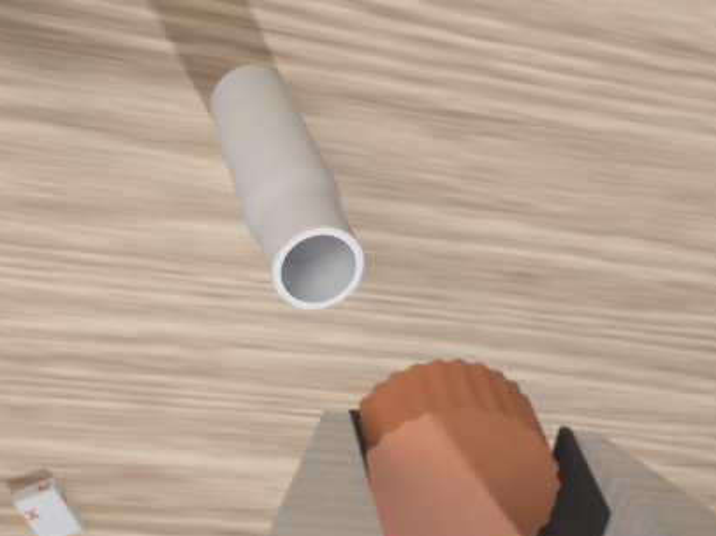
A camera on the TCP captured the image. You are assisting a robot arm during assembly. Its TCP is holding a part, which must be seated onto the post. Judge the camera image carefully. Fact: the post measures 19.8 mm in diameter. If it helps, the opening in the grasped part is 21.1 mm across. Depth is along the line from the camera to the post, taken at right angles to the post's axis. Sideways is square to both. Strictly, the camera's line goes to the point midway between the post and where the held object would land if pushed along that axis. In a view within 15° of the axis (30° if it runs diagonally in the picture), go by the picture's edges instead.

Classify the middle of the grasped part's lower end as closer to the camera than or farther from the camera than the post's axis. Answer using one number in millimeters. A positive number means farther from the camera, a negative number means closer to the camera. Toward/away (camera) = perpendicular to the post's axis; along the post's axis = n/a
-18.6

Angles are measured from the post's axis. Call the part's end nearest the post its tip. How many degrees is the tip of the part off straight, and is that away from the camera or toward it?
9°, away from the camera

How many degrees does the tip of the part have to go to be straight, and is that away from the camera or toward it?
9°, toward the camera

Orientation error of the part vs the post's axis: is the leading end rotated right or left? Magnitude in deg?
Right, 6 deg

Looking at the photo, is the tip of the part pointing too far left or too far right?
It's pointing too far right.

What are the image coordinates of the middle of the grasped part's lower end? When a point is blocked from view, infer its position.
(440, 441)

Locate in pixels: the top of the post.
(318, 269)

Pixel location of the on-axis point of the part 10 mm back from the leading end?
(452, 487)

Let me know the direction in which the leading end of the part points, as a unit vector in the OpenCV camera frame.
[0.03, -0.54, 0.84]

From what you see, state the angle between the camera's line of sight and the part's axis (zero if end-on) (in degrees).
35 deg

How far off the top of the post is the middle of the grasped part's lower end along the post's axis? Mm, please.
81.0 mm

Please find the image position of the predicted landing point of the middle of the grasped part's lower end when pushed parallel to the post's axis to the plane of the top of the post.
(315, 182)
